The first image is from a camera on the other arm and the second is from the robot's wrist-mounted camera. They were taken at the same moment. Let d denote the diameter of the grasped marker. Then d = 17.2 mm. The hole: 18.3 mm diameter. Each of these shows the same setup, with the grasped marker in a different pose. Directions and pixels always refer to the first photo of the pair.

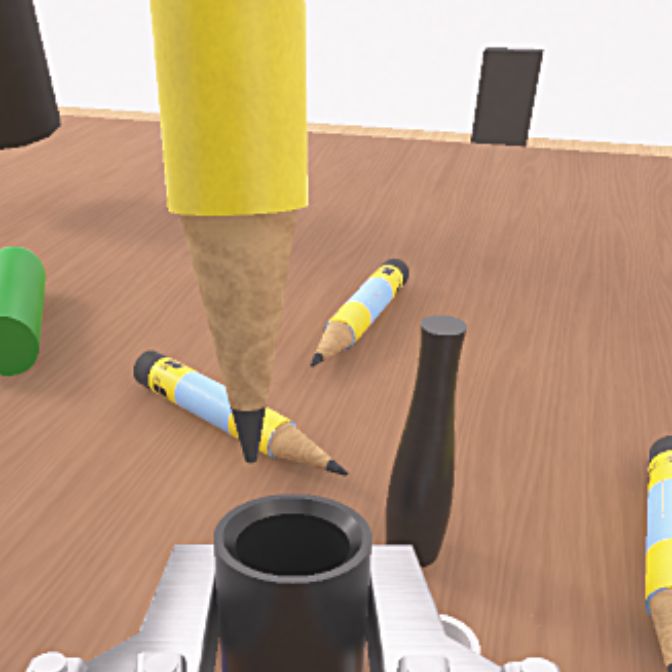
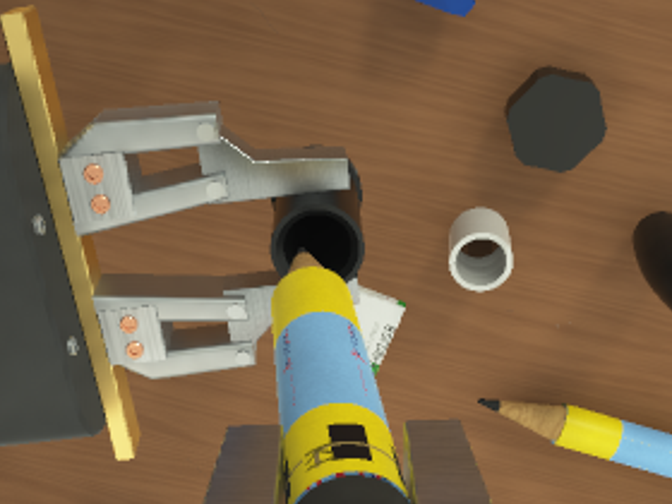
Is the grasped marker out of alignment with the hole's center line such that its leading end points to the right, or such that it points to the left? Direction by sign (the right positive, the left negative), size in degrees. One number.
1
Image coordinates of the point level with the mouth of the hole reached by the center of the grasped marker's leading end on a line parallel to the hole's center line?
(253, 546)
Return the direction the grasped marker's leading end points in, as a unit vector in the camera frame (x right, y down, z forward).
[0.03, 0.89, 0.45]

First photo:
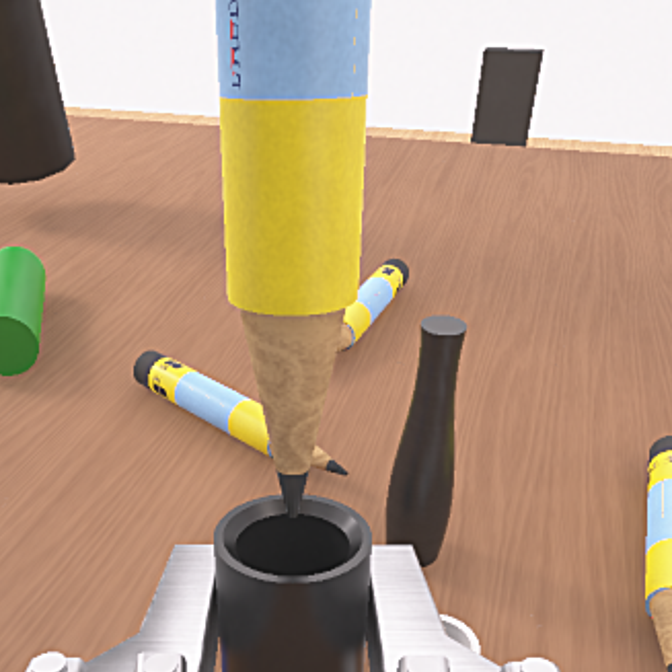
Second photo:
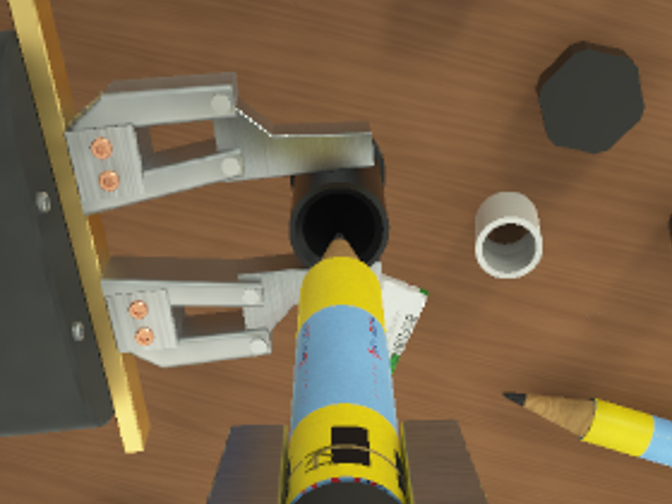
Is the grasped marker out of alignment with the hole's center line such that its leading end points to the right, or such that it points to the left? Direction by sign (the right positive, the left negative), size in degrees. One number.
0
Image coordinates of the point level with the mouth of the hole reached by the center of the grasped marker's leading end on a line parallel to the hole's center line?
(292, 534)
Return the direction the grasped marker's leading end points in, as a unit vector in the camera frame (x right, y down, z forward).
[0.01, 0.86, 0.51]

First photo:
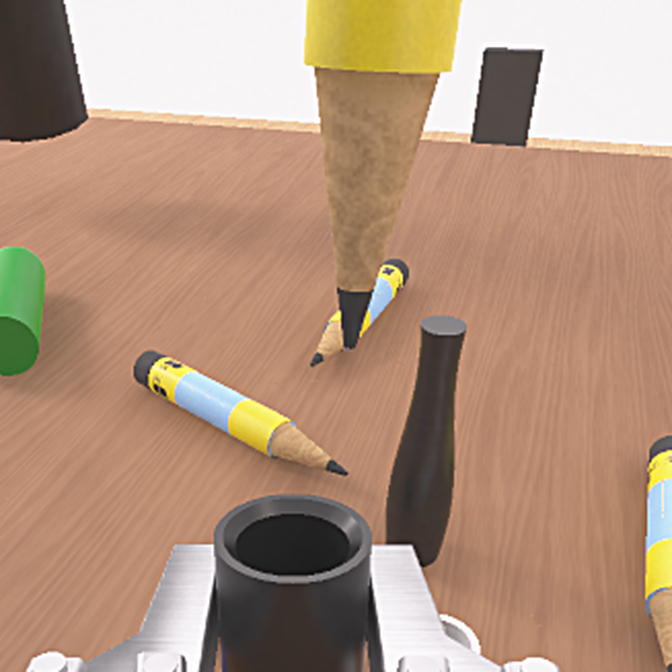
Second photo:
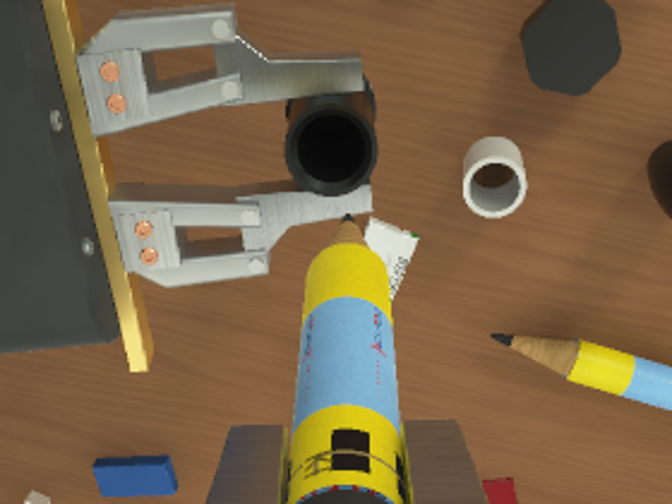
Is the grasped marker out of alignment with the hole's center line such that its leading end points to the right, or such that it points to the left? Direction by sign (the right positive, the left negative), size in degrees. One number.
-3
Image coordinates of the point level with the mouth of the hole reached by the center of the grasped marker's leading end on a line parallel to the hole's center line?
(342, 523)
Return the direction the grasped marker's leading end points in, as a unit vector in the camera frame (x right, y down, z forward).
[-0.04, 0.84, 0.54]
